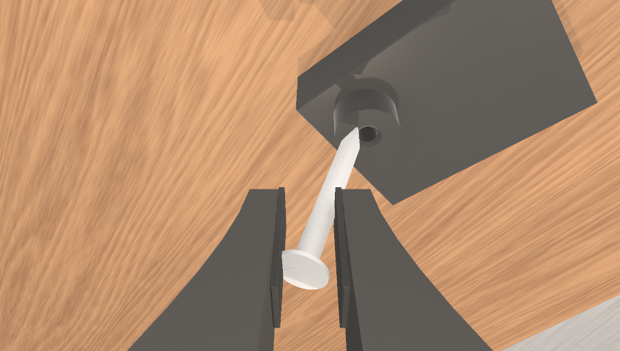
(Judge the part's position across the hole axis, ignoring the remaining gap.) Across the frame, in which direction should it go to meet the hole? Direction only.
right
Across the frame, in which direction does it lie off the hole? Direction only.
left
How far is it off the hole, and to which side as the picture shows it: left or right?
3 mm to the left
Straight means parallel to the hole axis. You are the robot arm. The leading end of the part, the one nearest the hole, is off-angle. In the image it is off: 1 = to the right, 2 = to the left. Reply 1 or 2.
1
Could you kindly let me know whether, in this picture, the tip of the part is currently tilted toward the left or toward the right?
The tip is tilted toward the right.
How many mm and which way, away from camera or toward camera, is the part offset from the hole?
5 mm toward the camera.
